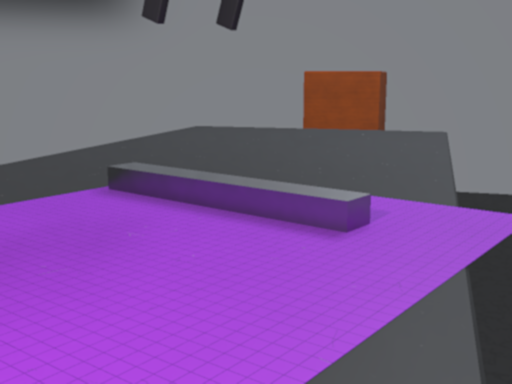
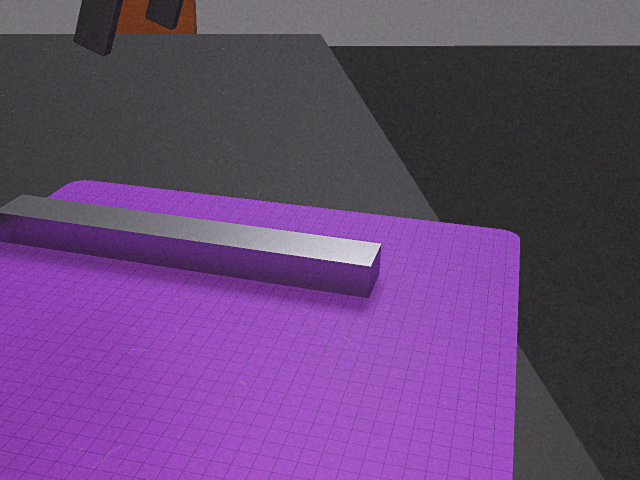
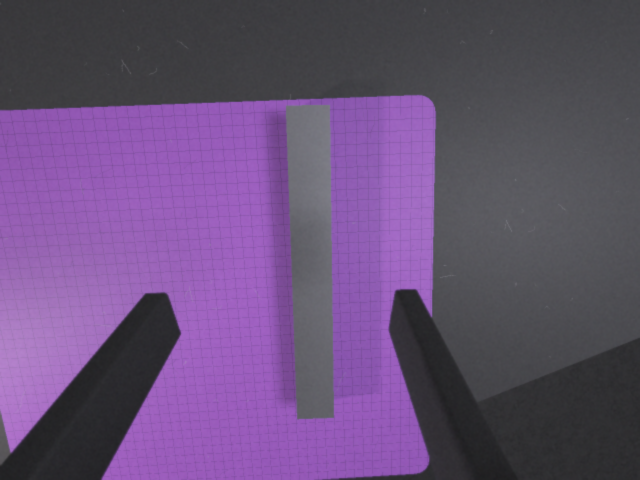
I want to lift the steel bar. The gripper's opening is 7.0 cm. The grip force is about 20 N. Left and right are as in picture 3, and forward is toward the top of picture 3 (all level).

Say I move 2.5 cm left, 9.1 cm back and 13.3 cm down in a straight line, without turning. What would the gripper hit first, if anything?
The steel bar
